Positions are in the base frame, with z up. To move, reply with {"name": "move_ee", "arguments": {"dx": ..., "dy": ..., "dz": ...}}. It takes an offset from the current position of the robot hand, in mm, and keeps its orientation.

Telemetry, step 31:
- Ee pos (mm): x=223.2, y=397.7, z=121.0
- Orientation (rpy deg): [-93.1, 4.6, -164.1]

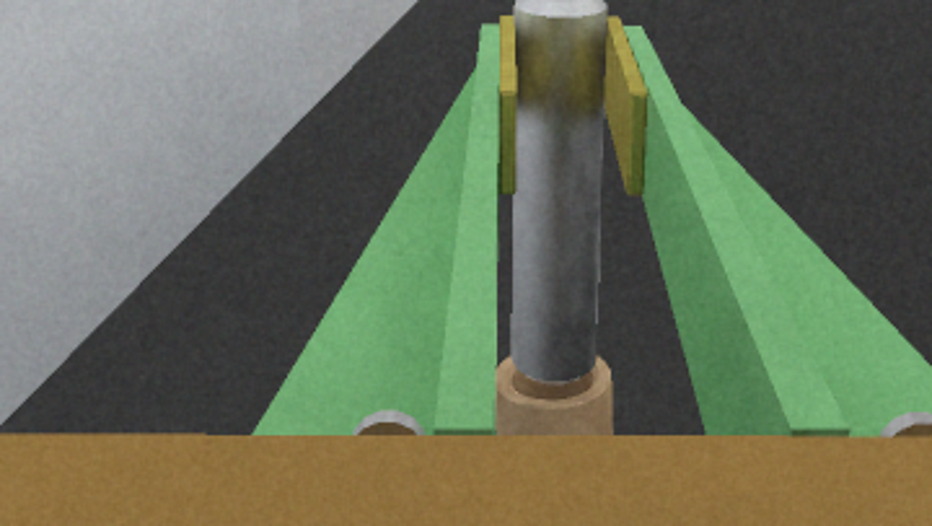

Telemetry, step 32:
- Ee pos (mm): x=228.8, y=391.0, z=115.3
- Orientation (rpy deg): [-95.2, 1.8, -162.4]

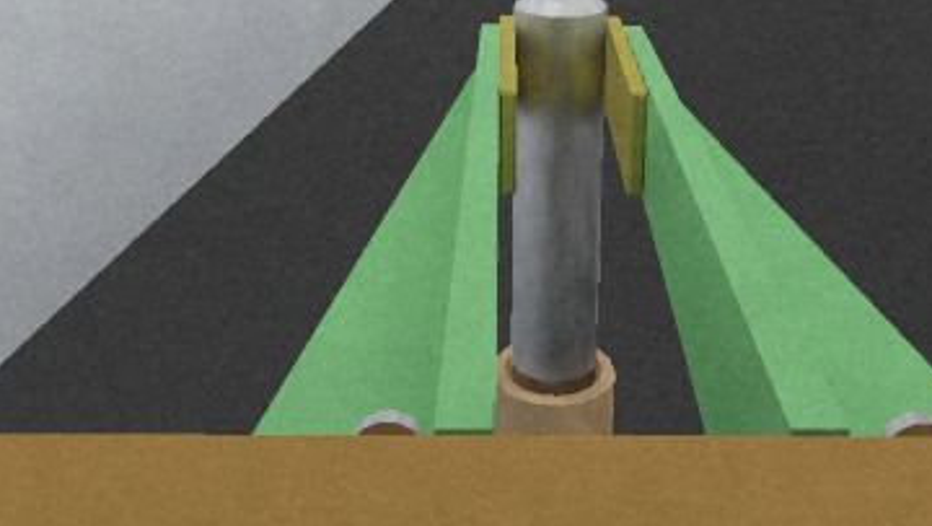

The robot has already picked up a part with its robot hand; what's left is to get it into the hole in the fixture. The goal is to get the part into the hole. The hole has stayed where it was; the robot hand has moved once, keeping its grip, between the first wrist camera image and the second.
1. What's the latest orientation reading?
[-95.2, 1.8, -162.4]
